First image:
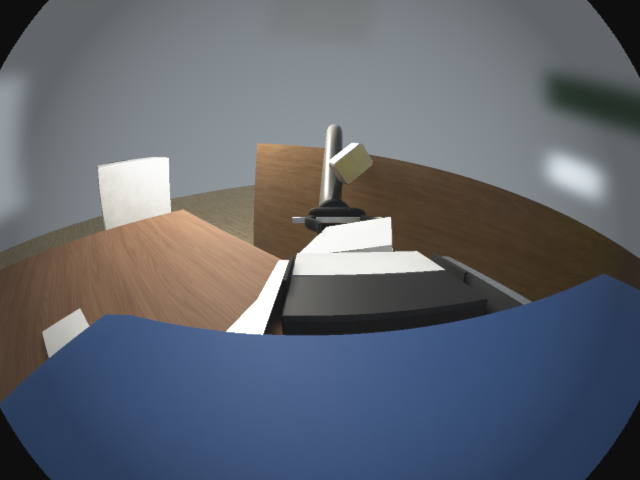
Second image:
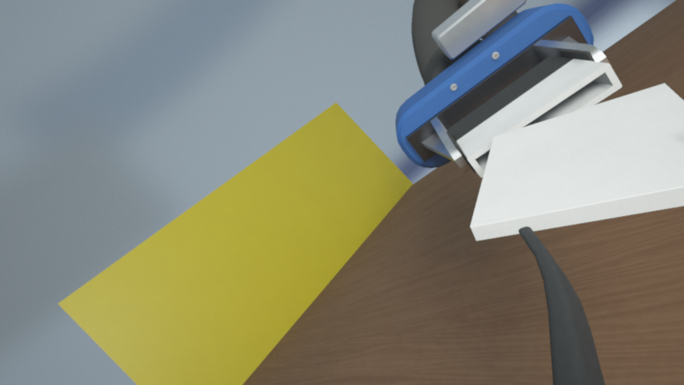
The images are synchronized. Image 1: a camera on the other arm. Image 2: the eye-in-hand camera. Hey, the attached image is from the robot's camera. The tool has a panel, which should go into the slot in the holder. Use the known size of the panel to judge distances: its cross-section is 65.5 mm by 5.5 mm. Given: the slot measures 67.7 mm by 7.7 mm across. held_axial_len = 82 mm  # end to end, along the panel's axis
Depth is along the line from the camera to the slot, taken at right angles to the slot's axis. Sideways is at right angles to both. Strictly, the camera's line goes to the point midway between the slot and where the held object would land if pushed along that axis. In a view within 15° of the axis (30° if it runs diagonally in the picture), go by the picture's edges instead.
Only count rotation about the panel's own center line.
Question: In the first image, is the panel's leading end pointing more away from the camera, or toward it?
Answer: toward

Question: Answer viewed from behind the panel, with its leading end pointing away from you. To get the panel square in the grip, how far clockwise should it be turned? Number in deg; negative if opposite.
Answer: -14

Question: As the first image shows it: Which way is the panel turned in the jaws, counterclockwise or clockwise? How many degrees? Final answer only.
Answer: counterclockwise, 14°
